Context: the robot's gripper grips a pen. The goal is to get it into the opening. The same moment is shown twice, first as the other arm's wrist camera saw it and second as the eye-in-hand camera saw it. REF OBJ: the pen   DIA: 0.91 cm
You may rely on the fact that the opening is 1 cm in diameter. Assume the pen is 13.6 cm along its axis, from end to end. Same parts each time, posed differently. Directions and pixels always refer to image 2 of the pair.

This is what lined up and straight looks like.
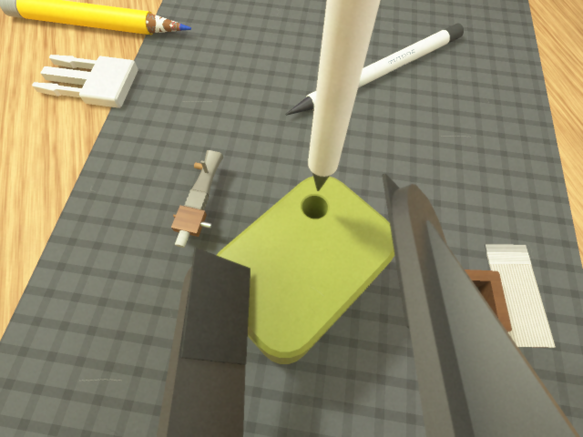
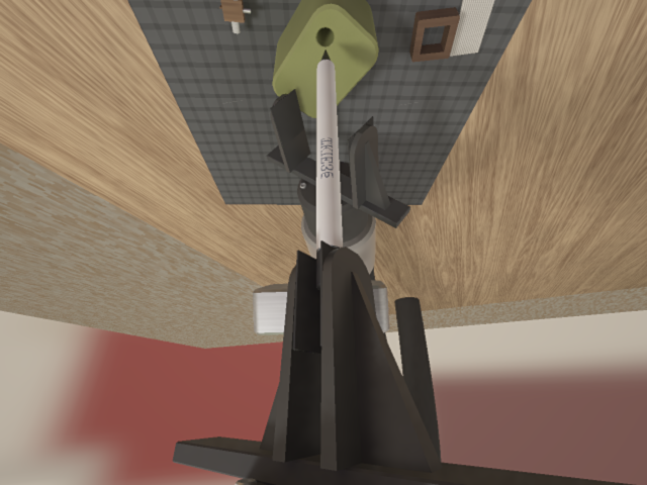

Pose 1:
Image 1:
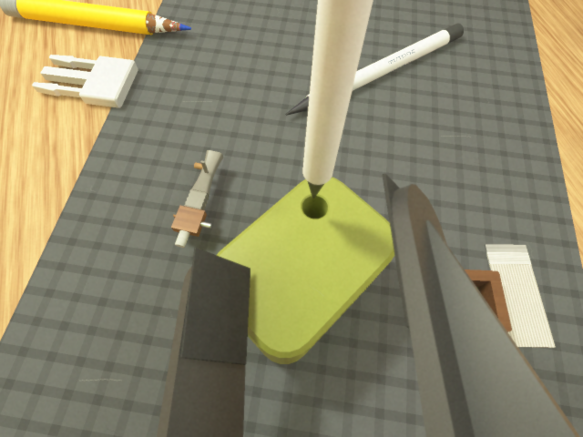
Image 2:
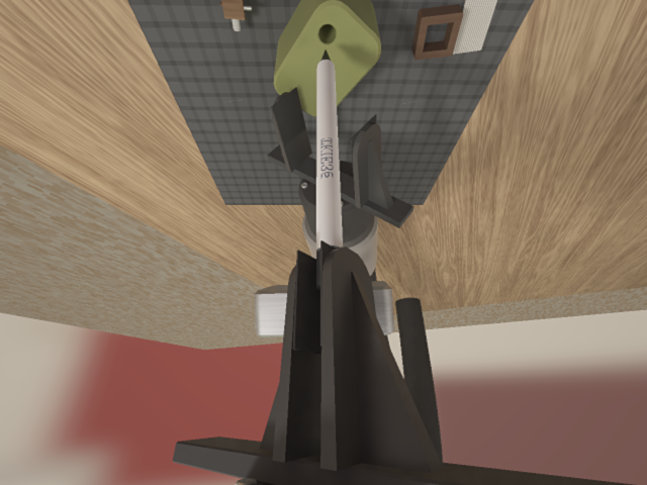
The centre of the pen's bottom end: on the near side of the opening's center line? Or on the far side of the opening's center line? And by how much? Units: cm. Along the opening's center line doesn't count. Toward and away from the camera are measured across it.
0.22 cm to the far side

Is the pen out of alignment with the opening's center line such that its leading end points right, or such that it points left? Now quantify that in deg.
0°

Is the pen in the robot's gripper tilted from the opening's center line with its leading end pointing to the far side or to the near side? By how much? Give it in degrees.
0°
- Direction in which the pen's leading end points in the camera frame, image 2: [-0.01, -0.88, 0.48]
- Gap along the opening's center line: 1.14 cm

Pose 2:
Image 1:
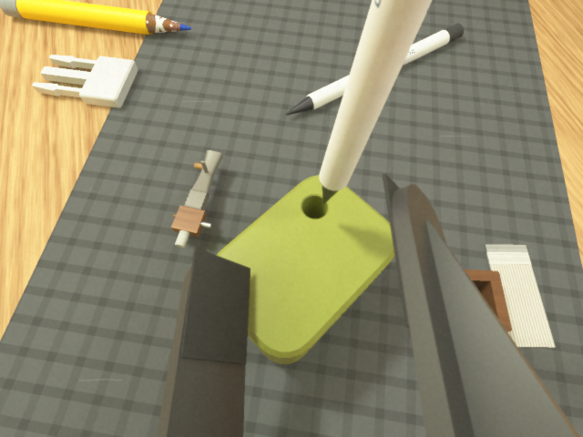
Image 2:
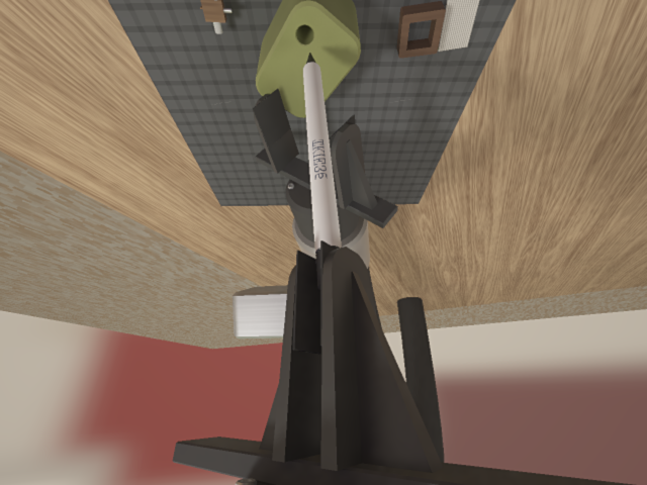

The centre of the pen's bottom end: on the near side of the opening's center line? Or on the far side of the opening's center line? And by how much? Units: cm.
0.32 cm to the far side

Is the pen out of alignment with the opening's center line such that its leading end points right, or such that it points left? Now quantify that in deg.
4° left

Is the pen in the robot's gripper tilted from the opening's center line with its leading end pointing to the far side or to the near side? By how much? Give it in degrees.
1° to the far side
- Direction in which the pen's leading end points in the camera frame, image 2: [-0.07, -0.87, 0.48]
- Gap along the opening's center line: 1.10 cm

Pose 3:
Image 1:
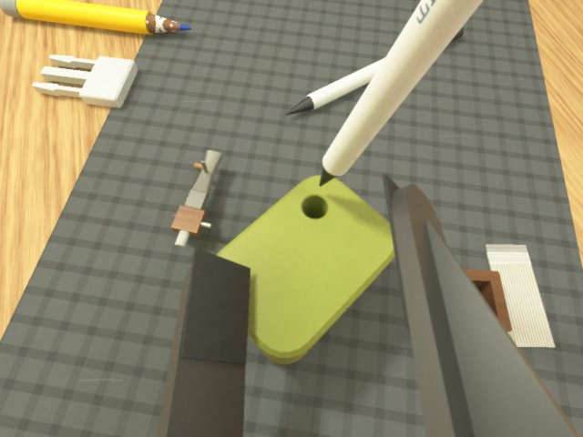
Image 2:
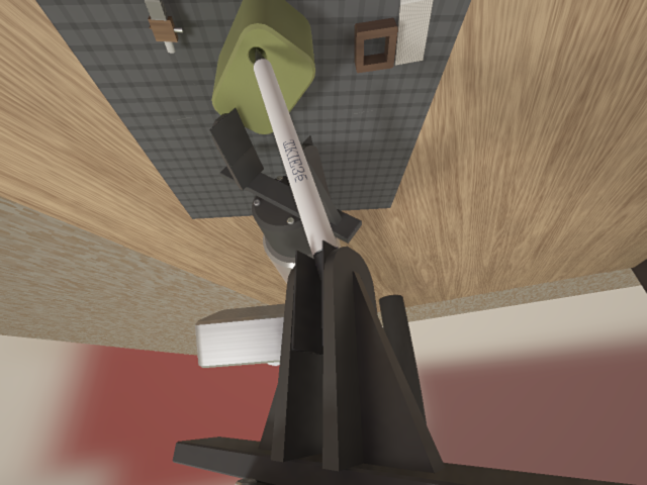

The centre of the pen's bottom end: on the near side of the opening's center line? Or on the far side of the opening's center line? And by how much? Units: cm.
0.65 cm to the near side

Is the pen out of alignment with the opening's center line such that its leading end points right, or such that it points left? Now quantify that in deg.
13° left
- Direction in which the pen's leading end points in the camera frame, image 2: [-0.29, -0.86, 0.42]
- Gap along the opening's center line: 0.49 cm

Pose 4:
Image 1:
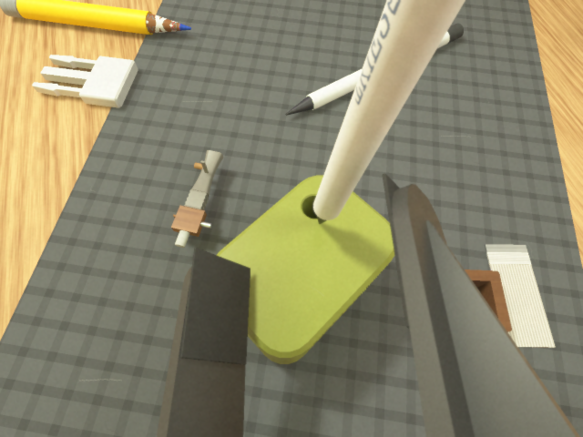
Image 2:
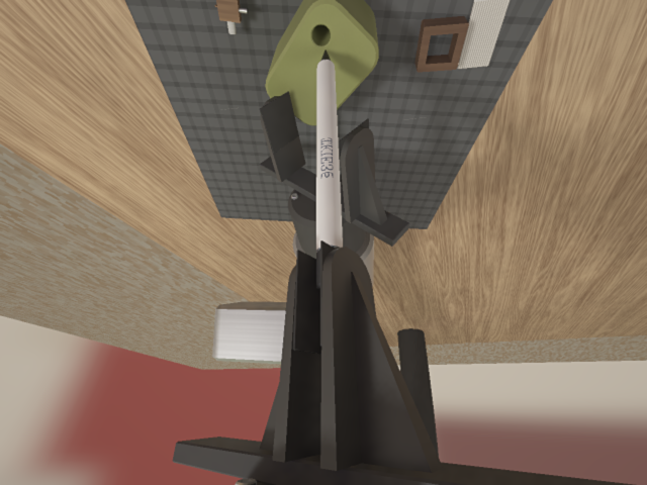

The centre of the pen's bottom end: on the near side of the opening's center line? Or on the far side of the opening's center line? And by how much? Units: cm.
0.63 cm to the far side

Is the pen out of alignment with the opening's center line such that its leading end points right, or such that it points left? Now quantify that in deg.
4° left

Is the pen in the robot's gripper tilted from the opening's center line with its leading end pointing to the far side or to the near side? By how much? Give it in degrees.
4° to the near side
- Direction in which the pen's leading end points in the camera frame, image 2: [-0.01, -0.88, 0.48]
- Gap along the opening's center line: 0.02 cm

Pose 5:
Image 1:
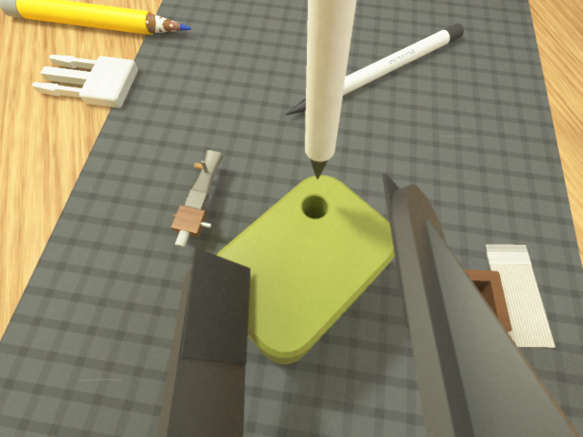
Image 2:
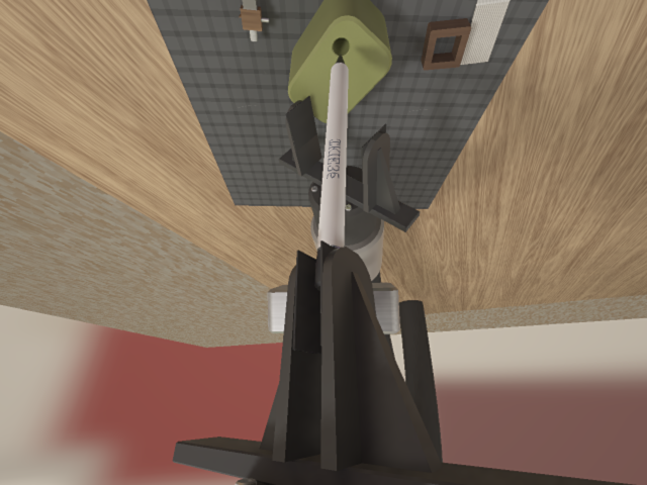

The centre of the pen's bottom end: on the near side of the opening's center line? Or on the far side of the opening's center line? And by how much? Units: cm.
0.40 cm to the near side

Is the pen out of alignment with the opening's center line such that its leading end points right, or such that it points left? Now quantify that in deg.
3° right

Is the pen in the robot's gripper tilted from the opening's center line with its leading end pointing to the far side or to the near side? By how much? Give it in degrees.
1° to the far side
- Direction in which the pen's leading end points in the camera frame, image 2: [0.06, -0.87, 0.49]
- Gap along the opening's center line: 1.42 cm
